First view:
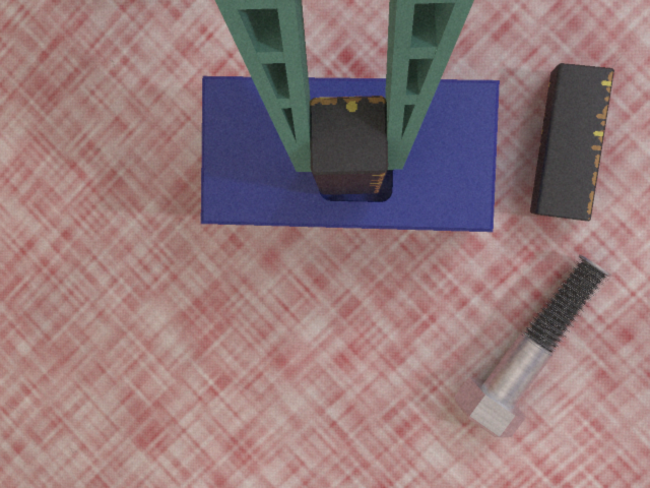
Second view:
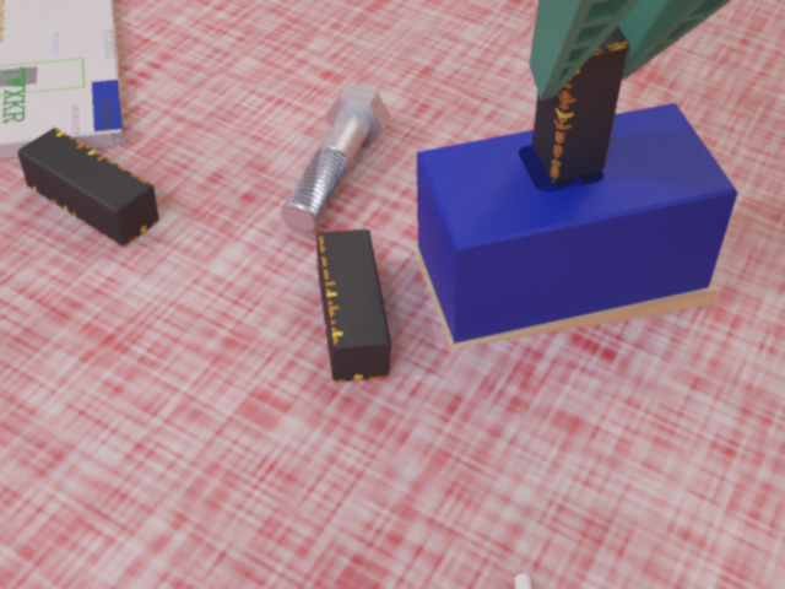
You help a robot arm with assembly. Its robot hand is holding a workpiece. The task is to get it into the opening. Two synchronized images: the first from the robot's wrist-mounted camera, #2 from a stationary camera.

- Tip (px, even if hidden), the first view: [349, 164]
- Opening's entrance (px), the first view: [356, 164]
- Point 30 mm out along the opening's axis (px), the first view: [352, 160]
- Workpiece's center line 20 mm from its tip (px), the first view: [348, 152]
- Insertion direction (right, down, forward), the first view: [0.07, -0.08, 0.99]
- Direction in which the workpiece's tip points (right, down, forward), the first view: [0.03, 0.03, 1.00]
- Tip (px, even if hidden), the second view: [567, 156]
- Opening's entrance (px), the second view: [560, 164]
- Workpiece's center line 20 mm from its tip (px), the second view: [575, 104]
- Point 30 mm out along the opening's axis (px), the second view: [571, 76]
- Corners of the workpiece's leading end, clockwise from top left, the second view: [532, 144], [582, 131], [603, 169], [552, 182]
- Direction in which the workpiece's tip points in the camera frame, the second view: [0.04, 0.57, 0.82]
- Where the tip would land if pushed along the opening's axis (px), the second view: [566, 162]
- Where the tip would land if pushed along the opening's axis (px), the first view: [349, 164]
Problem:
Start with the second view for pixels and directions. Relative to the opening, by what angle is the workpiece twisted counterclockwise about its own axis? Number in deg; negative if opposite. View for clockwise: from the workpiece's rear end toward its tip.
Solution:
3
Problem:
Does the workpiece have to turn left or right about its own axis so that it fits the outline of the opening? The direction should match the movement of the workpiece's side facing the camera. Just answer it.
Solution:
Left
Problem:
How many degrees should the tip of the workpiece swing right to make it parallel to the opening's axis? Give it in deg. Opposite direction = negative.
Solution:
1
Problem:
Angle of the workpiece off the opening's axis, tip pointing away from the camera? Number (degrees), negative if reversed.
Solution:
6
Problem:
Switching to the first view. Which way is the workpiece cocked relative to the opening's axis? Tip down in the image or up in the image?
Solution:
Down
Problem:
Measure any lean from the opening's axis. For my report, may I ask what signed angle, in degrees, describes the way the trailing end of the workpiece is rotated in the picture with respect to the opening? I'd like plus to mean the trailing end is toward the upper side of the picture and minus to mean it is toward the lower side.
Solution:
+6°
